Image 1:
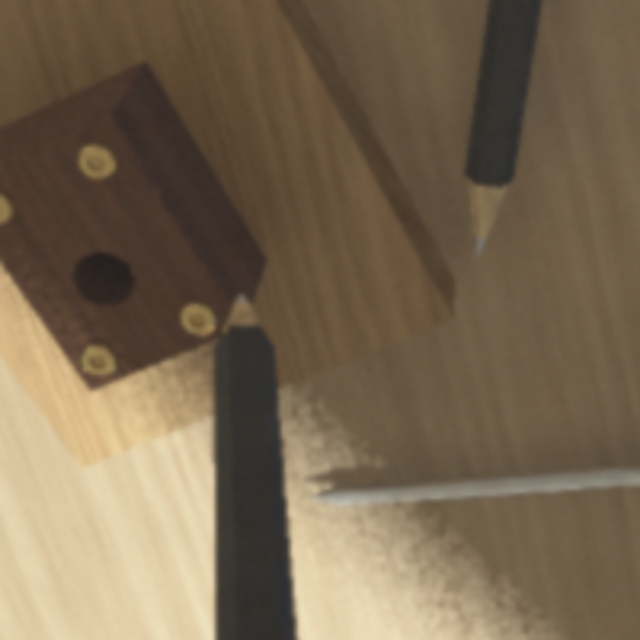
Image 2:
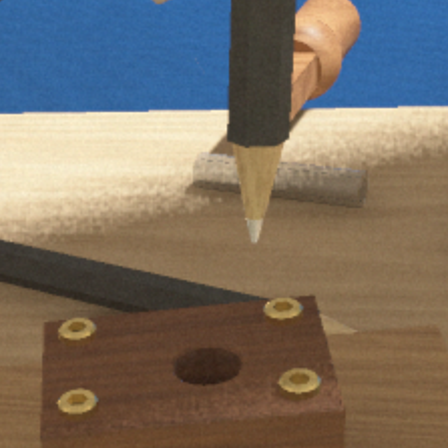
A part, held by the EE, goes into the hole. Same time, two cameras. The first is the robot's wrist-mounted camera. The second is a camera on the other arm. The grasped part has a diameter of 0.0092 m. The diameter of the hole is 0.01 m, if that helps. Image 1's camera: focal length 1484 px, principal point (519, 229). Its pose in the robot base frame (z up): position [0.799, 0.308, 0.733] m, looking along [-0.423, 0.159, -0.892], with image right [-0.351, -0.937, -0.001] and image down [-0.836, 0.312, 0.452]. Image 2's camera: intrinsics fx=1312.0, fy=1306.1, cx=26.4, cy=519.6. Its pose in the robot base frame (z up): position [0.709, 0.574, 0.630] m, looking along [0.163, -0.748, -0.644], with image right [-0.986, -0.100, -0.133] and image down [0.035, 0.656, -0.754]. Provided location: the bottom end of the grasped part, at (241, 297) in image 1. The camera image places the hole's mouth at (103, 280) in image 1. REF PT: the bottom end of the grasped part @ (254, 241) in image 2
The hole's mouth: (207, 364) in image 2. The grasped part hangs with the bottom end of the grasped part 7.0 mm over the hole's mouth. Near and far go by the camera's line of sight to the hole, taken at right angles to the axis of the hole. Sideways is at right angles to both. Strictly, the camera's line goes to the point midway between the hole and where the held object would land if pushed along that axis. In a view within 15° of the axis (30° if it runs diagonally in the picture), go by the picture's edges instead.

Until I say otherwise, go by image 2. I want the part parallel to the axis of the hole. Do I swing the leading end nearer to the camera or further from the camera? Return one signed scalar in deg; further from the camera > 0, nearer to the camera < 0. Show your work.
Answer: If it were straight, the part would be seen about 61° from end-on
It's seen about 71° from end-on
Its tail end leans 71 - 61 = 10° further from the camera, so its leading end points nearer to the camera
Answer: 10
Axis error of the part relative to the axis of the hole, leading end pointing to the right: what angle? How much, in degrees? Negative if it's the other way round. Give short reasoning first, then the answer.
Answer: Leading end at (254, 241)
30 mm back along its center line: (262, 39)
If it were straight, that would be at (249, 51)
The difference has a component of 13.7 px to the right
At about 7.2 px/mm, that's 13.7 / 7.2 = 1.9 mm
Its tail end leans asin(1.9 / 30) = 4° that way, so its leading end points to the left
Answer: -4
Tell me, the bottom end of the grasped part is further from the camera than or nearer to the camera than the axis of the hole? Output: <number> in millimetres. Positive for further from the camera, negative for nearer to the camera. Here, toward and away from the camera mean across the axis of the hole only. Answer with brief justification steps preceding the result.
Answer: Image 2: leading end at (254, 241), hole at (207, 364)
Image 1: leading end at (241, 297), hole at (103, 280)
Let g be the gap along the axis, d the offset away from image 2's camera, and s the offset to the right in image 2
s ≈ 7.6 mm
In image 2 it looks 18.4 mm out along the axis: 0.83 g + 0.56 d - 0.01 s = 18.4
In image 1 it looks -7.0 mm out along the axis: 0.54 g - 0.66 d + 0.53 s = -7.0
Solving: g = 7.1 mm, d = 22.5 mm
Answer: 22.5
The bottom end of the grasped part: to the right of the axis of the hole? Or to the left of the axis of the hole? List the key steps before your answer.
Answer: Leading end at (254, 241), hole at (207, 364)
Gap along the axis ≈ 7.0 mm
Pushed straight in, it lands at (255, 281)
Its miss has a component of 50.8 px to the right
Scale that way ≈ 6.66 px/mm
Offset = 50.8 / 6.66 = 7.6 mm
Answer: Right
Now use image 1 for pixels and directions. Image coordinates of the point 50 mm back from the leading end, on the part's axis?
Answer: (250, 483)
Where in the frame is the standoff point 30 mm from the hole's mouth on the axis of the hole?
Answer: (52, 380)
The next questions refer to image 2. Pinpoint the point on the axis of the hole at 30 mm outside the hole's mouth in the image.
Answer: (197, 175)
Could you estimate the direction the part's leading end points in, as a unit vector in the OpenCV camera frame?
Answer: [0.05, 0.86, 0.51]
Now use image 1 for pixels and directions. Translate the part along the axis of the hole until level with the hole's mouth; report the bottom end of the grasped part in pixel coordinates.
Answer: (248, 276)
